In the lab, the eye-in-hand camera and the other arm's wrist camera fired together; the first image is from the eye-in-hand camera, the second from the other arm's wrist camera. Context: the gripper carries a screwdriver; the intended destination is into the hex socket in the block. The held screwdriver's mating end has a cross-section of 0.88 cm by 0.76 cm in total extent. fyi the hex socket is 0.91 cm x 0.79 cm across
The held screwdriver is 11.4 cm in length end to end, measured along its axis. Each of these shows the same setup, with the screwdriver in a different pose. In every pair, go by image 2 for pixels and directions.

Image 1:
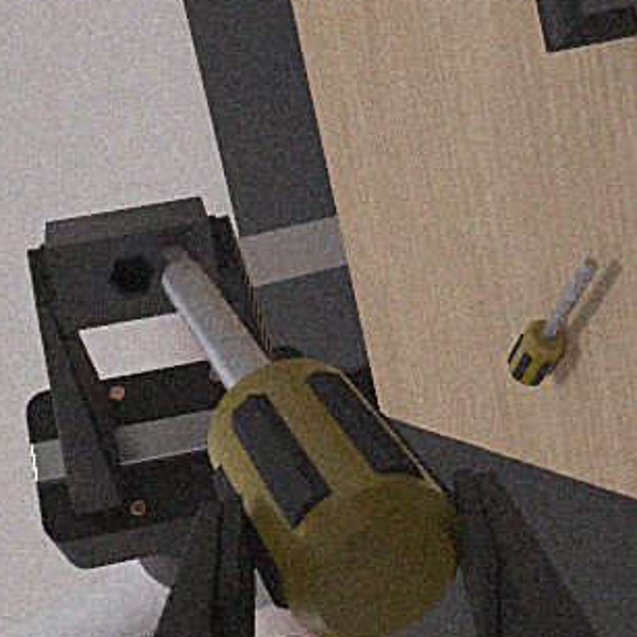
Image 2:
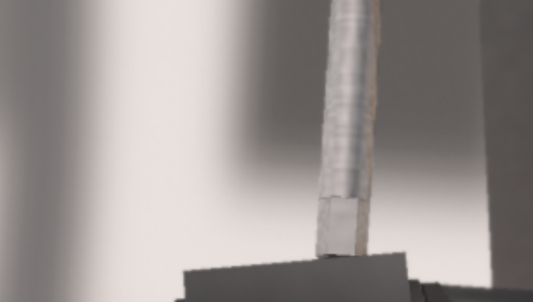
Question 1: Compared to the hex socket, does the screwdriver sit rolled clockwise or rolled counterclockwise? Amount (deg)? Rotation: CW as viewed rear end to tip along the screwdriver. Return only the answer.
Clockwise, 2°
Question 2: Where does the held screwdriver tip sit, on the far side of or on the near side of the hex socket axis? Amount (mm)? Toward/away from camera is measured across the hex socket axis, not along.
Far side, 2 mm
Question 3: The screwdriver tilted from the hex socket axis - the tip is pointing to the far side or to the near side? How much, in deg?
0°
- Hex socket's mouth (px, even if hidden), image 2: (290, 267)
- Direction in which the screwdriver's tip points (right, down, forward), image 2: [-0.07, 0.99, -0.14]

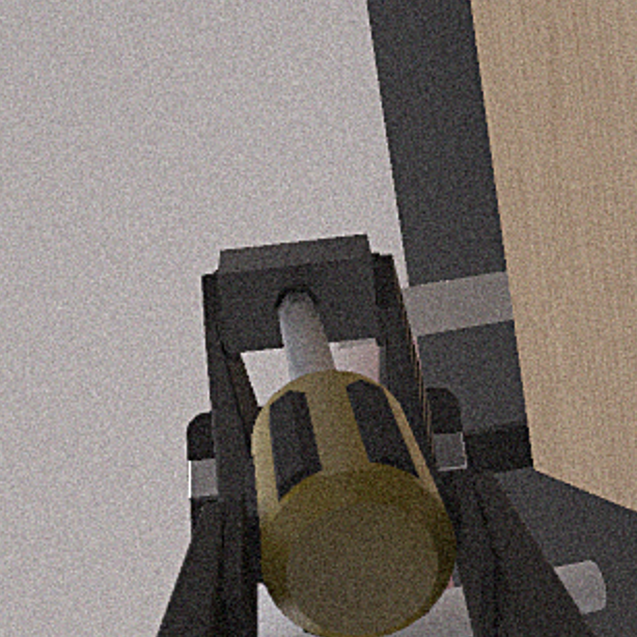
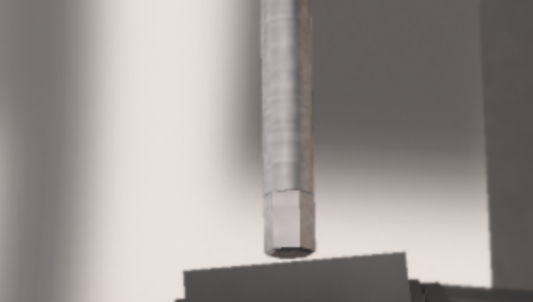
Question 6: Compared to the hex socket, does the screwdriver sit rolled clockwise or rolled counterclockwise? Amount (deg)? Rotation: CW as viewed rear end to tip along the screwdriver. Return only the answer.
Clockwise, 6°
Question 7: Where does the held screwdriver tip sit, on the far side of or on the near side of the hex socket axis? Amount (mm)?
0 mm
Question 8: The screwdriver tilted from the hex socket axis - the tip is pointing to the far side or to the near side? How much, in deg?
Near side, 5°
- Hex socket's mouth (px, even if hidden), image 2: (290, 267)
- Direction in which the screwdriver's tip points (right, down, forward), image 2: [0.01, 0.97, -0.23]

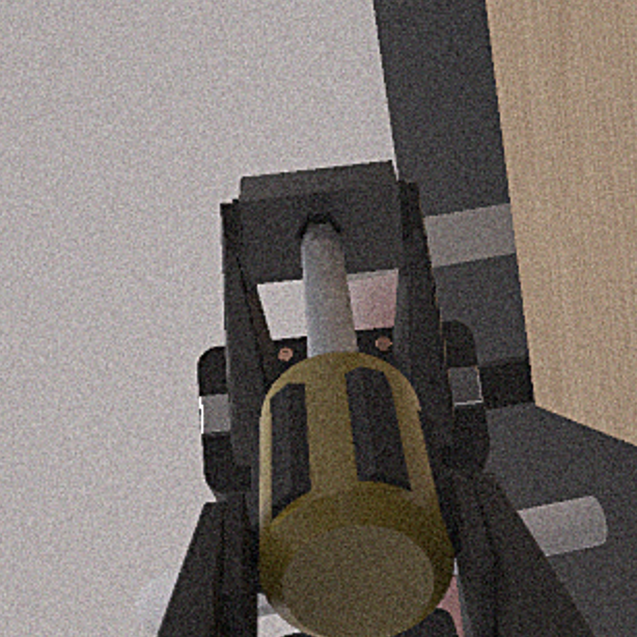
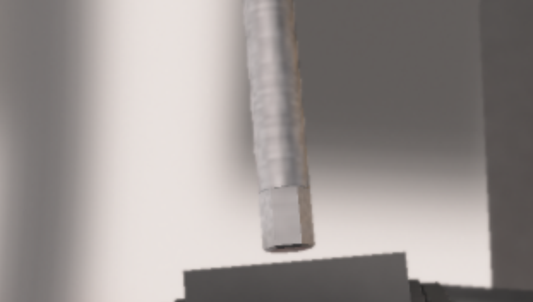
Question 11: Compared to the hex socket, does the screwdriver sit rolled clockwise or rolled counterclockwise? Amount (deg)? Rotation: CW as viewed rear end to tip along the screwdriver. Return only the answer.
0°
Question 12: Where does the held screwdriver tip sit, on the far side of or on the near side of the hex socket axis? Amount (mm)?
0 mm
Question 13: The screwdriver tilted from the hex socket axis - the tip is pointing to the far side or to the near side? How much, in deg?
0°
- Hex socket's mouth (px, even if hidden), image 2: (290, 267)
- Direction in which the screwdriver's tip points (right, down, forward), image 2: [0.08, 0.99, -0.15]

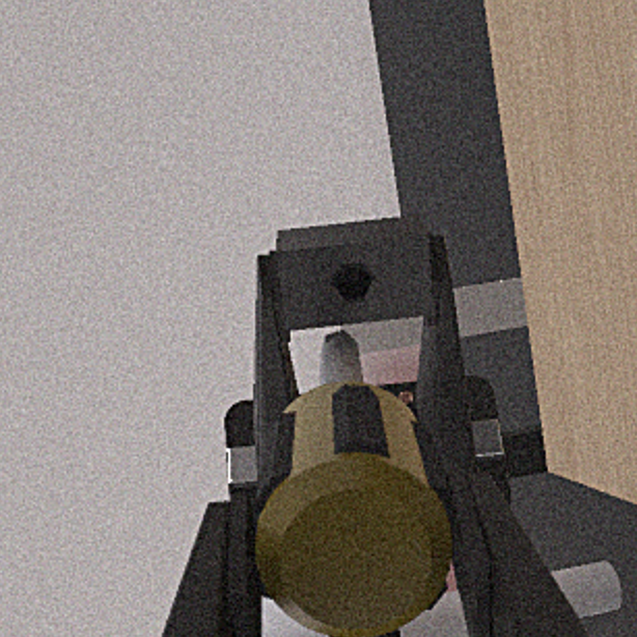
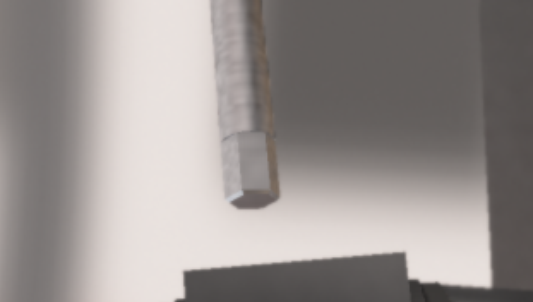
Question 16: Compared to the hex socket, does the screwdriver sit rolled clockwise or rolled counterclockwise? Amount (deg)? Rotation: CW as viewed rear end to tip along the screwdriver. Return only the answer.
Counterclockwise, 12°
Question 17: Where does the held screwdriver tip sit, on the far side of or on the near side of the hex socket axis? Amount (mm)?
Near side, 11 mm
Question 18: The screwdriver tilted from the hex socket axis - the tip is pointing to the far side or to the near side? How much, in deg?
Near side, 10°
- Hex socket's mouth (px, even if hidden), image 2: (290, 267)
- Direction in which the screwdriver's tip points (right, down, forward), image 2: [0.09, 0.94, -0.32]

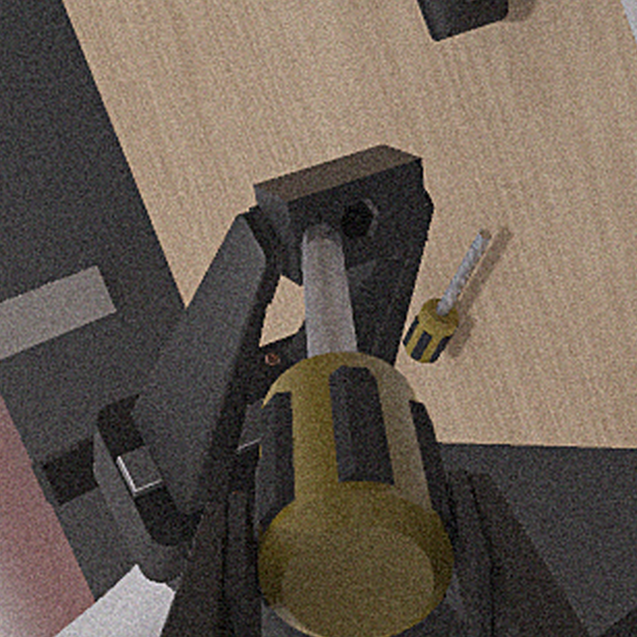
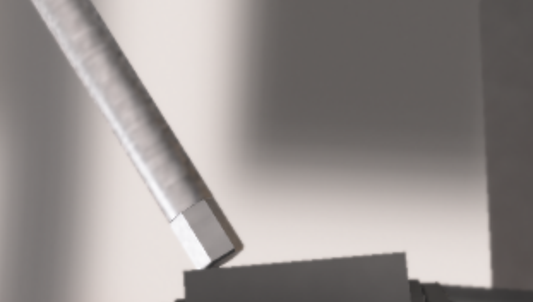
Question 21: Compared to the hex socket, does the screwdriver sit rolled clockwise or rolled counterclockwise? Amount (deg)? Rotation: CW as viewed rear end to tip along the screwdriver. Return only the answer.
Counterclockwise, 9°
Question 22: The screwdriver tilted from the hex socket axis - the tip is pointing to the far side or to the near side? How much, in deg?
Near side, 1°
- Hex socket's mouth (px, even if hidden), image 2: (290, 267)
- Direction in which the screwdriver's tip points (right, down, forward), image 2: [0.53, 0.84, -0.13]
